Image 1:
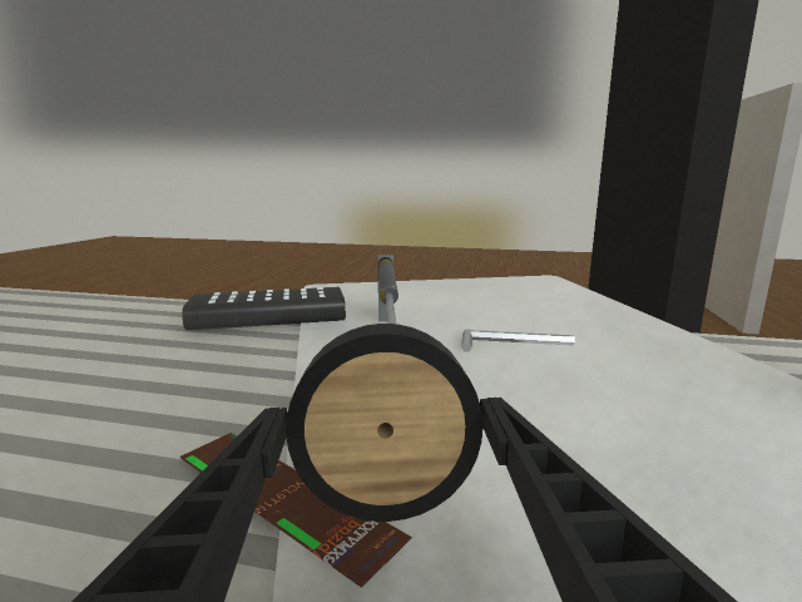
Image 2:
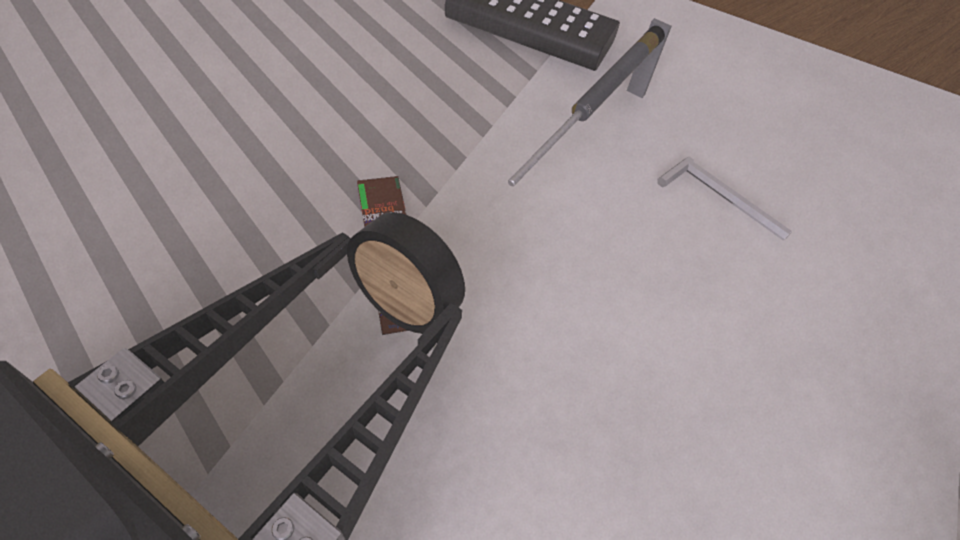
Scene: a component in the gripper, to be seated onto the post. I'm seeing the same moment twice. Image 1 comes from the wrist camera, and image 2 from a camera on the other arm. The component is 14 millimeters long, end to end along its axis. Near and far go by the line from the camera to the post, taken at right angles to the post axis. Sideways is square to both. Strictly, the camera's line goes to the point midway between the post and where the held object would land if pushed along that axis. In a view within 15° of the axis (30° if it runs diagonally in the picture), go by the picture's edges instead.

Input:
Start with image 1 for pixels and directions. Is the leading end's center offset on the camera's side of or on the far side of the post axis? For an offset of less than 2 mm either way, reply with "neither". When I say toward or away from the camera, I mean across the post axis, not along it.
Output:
neither
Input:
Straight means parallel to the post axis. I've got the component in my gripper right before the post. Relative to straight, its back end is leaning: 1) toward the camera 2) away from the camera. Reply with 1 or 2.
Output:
1
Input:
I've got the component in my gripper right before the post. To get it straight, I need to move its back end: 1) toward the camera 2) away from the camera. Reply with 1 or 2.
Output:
2
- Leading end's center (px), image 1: (384, 408)
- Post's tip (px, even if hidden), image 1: (393, 335)
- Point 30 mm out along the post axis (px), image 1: (396, 367)
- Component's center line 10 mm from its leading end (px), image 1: (385, 424)
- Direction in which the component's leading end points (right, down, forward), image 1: [-0.05, -0.14, 0.99]
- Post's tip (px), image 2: (510, 183)
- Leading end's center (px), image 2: (417, 263)
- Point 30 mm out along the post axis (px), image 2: (468, 226)
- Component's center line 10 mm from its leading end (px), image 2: (400, 278)
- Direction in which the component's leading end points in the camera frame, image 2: [0.57, -0.56, 0.61]
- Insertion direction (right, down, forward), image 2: [0.58, -0.64, 0.51]
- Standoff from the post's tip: 0.057 m
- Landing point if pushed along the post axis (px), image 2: (502, 178)
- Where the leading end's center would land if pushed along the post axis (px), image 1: (381, 335)
